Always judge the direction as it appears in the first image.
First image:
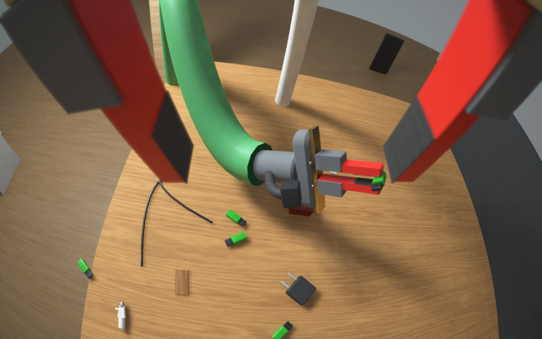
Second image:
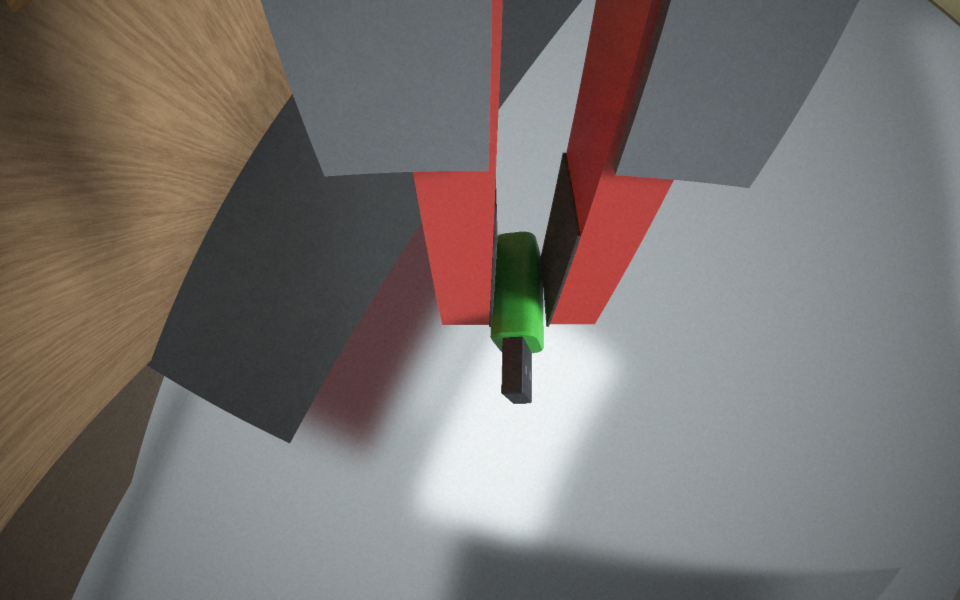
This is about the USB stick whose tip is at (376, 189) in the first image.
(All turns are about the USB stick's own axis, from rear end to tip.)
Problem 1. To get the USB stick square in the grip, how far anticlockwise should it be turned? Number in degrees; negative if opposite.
-16
